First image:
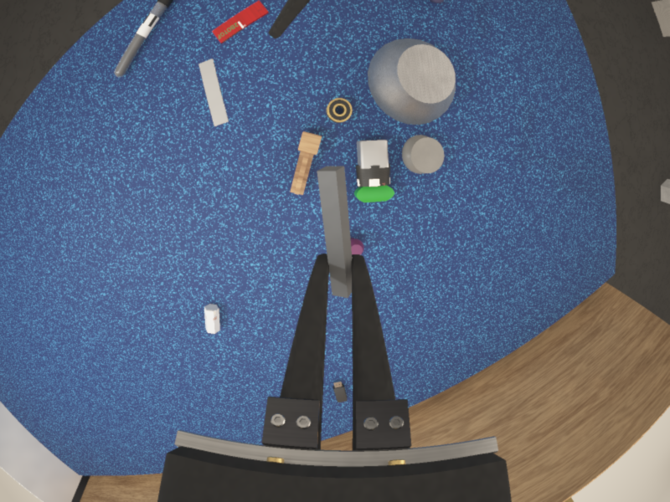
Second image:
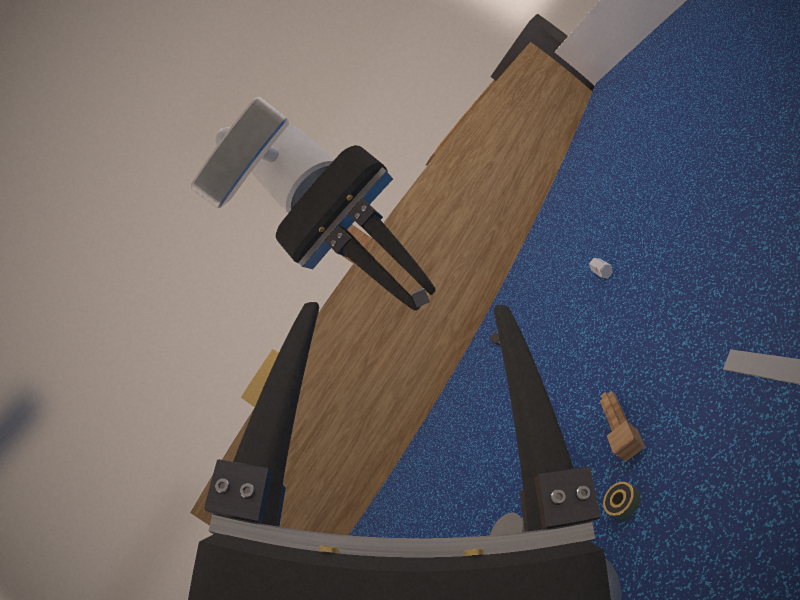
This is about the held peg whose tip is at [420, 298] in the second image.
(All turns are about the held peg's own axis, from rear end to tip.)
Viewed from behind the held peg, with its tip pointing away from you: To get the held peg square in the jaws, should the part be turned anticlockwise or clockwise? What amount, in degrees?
clockwise, 23 degrees
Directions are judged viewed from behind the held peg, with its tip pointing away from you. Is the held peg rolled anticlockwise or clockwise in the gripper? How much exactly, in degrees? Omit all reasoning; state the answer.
anticlockwise, 23 degrees
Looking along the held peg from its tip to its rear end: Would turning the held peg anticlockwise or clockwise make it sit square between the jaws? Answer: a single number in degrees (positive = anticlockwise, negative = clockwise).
23
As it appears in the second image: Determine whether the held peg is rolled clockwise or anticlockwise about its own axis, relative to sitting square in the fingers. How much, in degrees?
clockwise, 23 degrees
